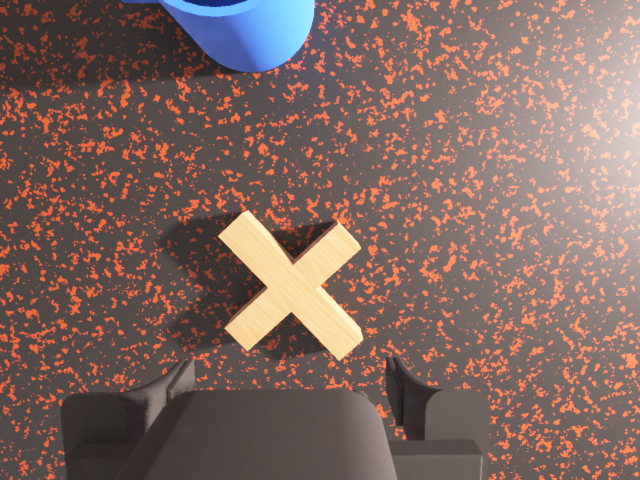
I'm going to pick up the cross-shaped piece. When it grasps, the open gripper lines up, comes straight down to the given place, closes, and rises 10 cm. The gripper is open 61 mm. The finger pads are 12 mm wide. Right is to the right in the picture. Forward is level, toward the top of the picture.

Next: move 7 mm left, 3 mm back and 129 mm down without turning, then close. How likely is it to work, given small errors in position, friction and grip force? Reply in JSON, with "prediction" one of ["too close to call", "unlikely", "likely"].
{"prediction": "likely"}

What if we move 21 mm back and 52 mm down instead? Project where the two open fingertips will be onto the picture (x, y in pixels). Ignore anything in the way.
(230, 365) and (366, 364)

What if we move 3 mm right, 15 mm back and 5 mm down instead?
(209, 409) and (390, 407)

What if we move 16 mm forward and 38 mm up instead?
(143, 384) and (413, 381)

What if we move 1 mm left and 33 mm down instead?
(217, 337) and (370, 335)

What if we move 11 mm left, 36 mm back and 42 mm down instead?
(200, 409) and (342, 408)

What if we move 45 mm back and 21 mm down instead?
(215, 459) and (374, 458)

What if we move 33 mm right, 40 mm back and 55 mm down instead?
(304, 401) and (436, 400)
